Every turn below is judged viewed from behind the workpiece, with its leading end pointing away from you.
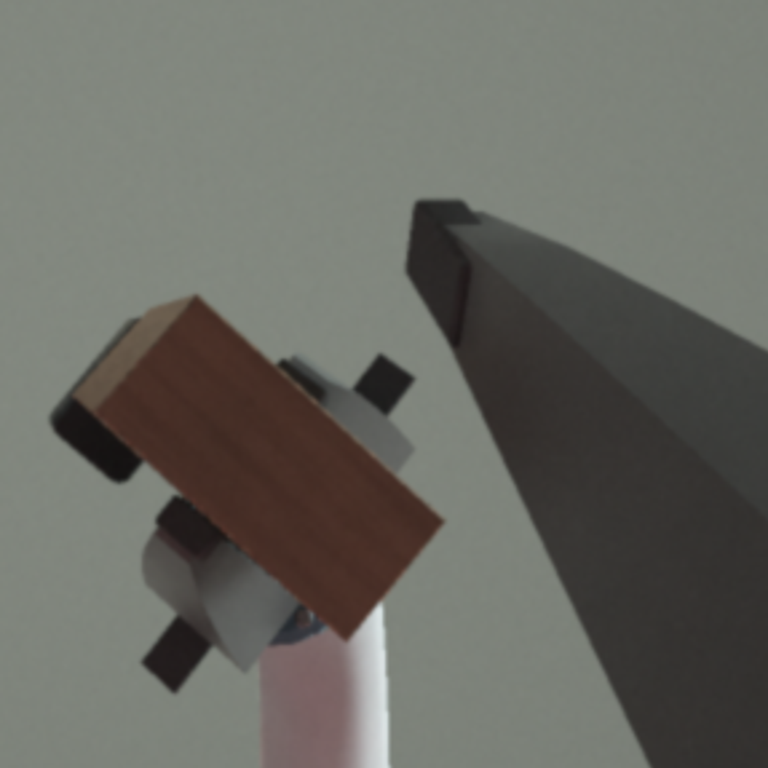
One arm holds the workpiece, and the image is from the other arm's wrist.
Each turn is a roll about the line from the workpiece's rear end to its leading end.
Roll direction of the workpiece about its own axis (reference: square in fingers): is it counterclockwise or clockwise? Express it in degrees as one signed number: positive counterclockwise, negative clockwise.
3

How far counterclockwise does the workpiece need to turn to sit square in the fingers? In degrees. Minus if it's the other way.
-3
